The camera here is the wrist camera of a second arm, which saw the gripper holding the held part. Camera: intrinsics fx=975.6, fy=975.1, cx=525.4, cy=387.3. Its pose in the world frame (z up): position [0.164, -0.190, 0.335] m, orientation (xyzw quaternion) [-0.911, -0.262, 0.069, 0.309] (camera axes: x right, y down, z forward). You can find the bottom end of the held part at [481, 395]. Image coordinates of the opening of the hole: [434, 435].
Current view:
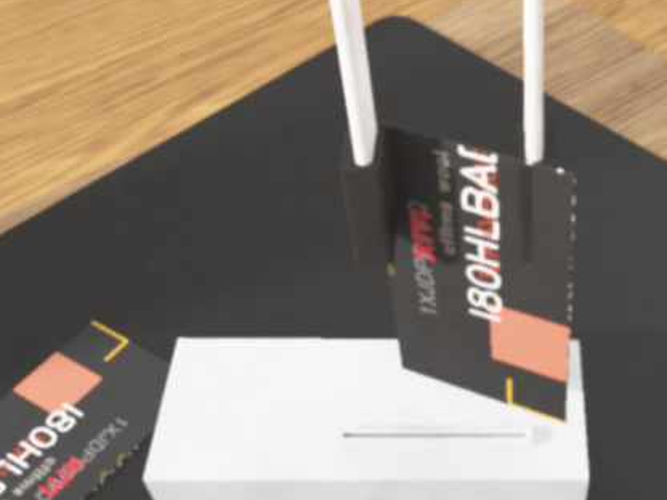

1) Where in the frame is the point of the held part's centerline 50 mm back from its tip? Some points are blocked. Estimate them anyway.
[474, 265]

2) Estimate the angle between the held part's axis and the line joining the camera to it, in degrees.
42°

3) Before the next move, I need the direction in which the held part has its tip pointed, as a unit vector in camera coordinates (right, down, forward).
[0.01, 0.68, 0.74]

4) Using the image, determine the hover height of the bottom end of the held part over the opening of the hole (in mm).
9.8 mm

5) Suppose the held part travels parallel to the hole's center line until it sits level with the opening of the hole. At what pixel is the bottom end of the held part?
[481, 414]

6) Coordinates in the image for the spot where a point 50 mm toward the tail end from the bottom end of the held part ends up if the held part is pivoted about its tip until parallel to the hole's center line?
[481, 278]

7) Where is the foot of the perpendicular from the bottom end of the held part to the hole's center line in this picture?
[433, 416]

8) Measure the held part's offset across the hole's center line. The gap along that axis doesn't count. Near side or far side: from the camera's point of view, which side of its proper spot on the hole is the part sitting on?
Far side

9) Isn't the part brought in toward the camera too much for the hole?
No

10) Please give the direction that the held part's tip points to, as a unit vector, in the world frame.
[0.09, -0.06, -0.99]

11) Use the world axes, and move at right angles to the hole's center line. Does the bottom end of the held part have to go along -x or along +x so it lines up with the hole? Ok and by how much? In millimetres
-x, 7.7 mm

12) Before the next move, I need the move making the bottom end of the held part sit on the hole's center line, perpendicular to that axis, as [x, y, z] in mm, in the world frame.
[-7.7, -14.1, 0.0]

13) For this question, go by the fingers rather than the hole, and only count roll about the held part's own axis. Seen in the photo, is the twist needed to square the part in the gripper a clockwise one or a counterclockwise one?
It's a counterclockwise twist.

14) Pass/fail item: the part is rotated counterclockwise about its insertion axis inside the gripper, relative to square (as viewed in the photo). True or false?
False

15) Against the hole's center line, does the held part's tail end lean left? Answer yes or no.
yes

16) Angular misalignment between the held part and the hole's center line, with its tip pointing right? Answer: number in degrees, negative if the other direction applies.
2

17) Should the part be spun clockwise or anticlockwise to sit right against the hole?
anticlockwise

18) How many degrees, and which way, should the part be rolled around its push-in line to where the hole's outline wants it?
26° counterclockwise.

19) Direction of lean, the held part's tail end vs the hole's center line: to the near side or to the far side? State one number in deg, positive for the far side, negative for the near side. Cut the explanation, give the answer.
6

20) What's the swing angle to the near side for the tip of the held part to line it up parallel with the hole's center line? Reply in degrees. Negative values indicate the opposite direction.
-6
